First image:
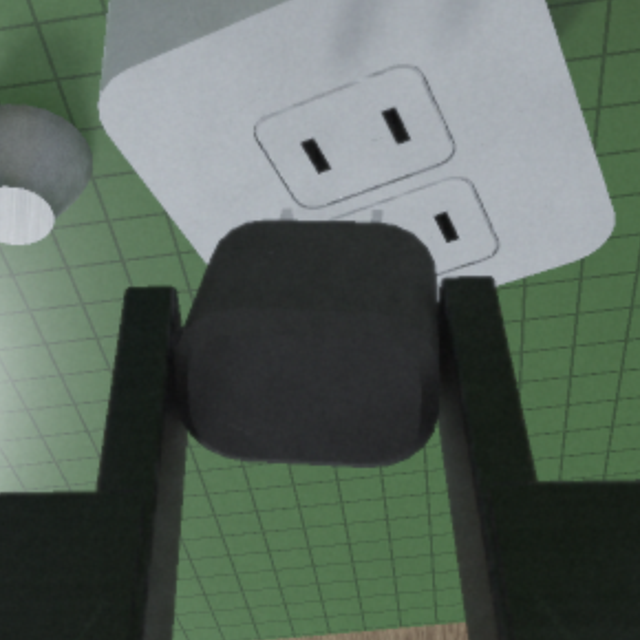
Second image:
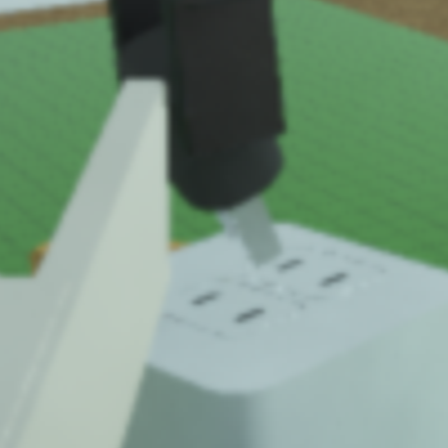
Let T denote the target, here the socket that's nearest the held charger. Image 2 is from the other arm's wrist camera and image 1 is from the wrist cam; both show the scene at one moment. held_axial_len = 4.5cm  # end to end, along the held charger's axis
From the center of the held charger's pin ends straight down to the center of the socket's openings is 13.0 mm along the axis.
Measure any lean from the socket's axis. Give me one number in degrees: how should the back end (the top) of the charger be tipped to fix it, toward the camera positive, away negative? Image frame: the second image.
-16°

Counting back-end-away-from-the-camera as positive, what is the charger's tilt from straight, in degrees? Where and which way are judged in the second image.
-16 degrees

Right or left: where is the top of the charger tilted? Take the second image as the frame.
left

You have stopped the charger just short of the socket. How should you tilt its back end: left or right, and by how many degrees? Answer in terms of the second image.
Right, 17°

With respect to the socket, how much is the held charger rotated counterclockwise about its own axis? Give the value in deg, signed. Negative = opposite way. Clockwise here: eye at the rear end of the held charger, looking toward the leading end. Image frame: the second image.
-22

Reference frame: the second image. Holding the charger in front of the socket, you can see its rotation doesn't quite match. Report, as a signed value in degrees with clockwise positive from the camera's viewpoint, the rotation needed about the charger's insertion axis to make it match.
-22 degrees

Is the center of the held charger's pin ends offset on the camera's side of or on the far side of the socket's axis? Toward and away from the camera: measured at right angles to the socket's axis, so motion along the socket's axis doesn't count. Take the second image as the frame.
Camera's side

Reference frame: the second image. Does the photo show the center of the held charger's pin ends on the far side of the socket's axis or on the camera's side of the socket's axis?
Camera's side
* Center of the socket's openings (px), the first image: (355, 141)
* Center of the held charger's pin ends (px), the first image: (332, 228)
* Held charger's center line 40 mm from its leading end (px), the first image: (307, 374)
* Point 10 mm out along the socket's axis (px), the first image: (362, 188)
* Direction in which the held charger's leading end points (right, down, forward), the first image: [0.14, -0.45, 0.88]
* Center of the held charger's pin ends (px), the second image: (256, 246)
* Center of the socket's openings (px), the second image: (227, 306)
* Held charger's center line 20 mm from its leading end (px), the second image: (221, 163)
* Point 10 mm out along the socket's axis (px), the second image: (225, 257)
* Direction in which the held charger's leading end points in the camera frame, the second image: [0.29, 0.85, 0.44]
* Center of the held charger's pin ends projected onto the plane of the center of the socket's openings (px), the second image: (258, 310)
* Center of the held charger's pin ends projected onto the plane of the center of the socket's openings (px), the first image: (325, 167)

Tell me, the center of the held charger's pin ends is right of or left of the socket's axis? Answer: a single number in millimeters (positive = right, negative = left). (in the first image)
-4.8

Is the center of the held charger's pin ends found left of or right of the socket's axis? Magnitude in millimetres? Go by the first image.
Left, 4.8 mm
